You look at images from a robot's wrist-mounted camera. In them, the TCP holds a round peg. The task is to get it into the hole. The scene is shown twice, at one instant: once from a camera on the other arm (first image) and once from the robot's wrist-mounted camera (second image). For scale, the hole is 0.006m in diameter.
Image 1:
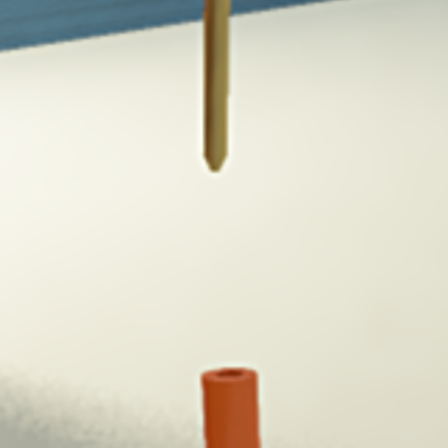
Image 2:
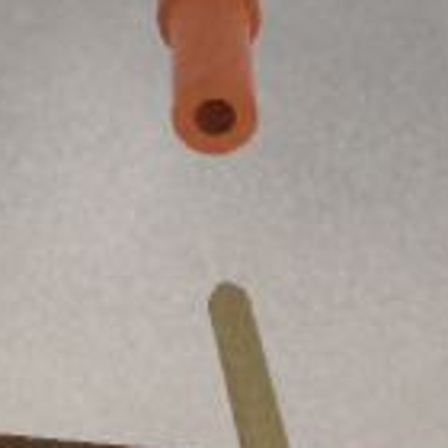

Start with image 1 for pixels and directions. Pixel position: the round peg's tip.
[214, 171]
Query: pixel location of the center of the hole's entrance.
[229, 374]
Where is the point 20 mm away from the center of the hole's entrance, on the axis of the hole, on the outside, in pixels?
[224, 279]
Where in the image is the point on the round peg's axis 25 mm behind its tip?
[216, 40]
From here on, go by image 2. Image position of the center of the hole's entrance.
[215, 117]
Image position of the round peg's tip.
[225, 289]
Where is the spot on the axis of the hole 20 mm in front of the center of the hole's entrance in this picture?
[219, 189]
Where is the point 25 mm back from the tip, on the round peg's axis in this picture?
[256, 414]
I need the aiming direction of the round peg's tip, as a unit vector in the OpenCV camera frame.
[-0.21, -0.49, 0.84]
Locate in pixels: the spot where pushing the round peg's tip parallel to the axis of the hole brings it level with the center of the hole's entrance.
[215, 124]
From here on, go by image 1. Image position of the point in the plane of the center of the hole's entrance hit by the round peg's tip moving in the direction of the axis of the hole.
[225, 374]
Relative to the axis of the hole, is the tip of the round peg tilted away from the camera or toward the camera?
Away
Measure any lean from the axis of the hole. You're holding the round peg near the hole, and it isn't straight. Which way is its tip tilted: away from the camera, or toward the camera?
away
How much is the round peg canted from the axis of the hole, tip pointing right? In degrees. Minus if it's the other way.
-4
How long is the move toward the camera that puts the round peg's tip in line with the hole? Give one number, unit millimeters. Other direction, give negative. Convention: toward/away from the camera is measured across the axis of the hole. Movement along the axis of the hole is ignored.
-0.6
